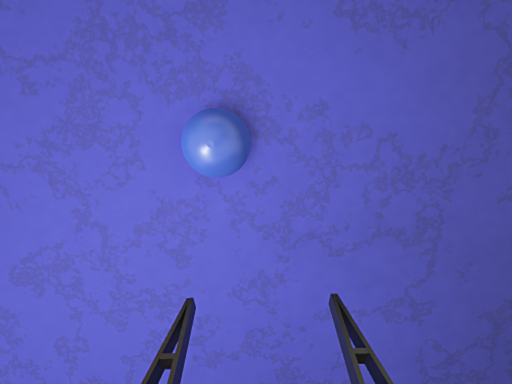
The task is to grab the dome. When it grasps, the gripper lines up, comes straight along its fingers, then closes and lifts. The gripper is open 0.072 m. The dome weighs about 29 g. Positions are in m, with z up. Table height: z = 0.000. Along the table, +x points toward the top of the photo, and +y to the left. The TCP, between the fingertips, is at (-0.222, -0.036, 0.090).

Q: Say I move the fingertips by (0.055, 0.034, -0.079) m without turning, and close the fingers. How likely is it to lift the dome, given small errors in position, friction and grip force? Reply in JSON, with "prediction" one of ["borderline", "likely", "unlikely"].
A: {"prediction": "unlikely"}
